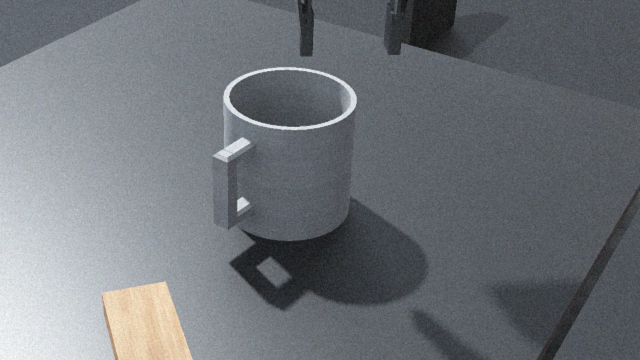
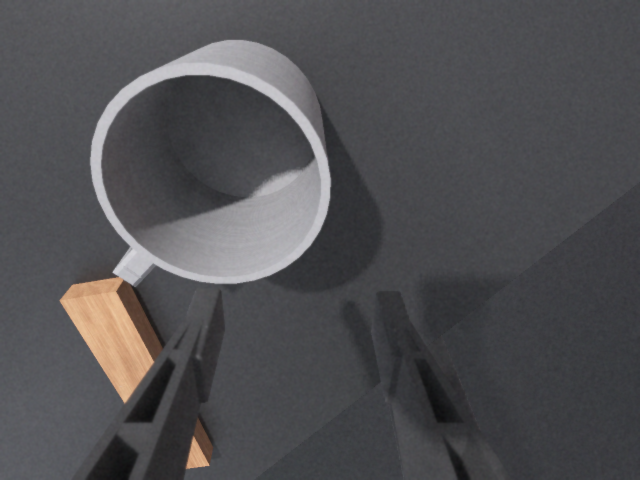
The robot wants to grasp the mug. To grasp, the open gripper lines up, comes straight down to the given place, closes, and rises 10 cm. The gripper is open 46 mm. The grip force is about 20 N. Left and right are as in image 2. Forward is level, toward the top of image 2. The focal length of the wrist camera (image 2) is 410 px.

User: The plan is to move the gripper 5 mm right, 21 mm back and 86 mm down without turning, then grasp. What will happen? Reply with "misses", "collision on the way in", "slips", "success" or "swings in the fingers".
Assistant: collision on the way in

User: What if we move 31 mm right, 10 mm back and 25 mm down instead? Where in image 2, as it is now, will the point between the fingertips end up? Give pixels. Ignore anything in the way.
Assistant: (383, 285)

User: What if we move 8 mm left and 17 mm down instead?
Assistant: (275, 278)
